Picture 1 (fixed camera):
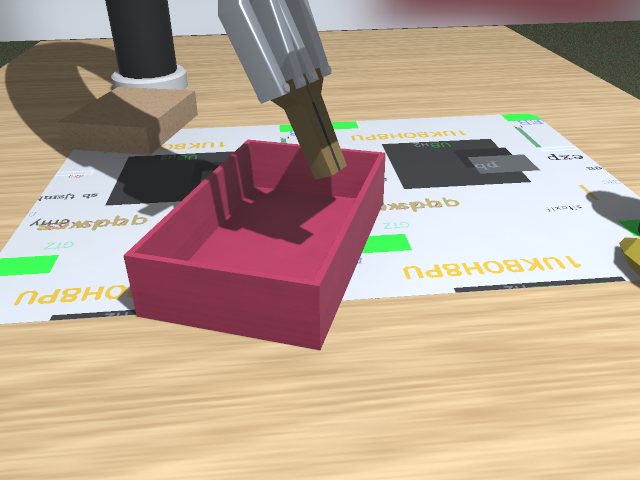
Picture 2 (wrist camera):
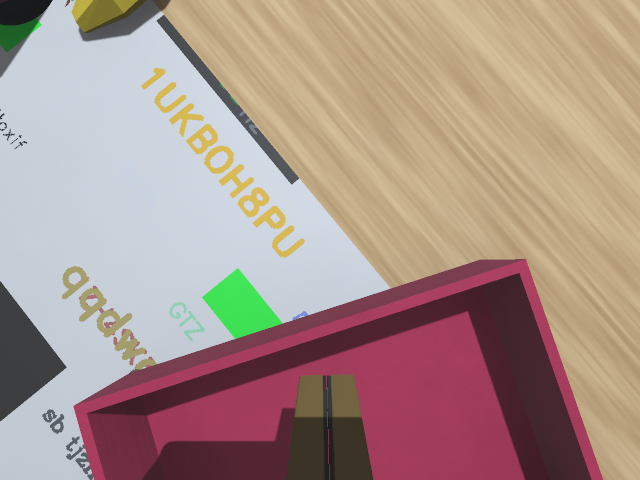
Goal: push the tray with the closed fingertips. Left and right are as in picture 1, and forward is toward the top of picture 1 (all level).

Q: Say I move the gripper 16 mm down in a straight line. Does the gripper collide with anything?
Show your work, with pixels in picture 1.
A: Path of the gripper's tip: (330, 172) to (331, 197)
Height above the table: 64 mm to 48 mm
Nothing is in the way.
Answer: No
